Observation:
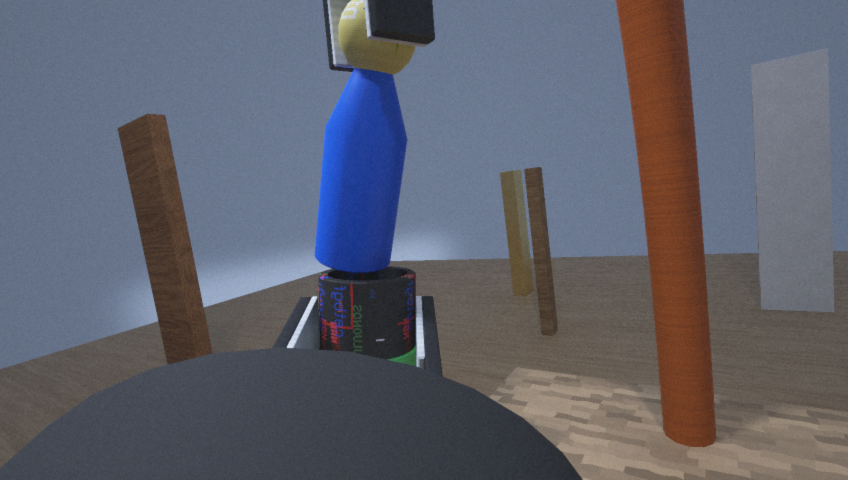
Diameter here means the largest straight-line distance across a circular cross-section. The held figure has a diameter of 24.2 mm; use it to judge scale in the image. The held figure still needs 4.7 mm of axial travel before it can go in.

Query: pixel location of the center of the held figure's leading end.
[352, 258]

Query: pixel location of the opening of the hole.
[367, 272]

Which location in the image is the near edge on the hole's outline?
[368, 280]

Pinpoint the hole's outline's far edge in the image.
[367, 266]

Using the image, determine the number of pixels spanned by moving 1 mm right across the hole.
3.1

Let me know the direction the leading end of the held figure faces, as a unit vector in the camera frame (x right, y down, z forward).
[-0.15, 0.94, 0.29]

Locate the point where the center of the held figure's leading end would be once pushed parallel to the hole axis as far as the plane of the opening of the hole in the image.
[353, 273]

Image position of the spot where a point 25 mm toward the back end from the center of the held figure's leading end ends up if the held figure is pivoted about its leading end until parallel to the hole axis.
[351, 180]

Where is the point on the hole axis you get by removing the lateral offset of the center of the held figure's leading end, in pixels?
[367, 258]

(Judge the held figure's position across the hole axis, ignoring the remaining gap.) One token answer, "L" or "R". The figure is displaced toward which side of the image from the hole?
L

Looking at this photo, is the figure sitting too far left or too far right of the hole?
It's sitting too far left.

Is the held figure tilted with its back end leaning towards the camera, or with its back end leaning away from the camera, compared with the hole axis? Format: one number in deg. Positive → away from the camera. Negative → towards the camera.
-13

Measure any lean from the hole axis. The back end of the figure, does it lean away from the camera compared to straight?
No

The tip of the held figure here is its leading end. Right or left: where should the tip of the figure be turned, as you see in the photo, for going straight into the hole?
right
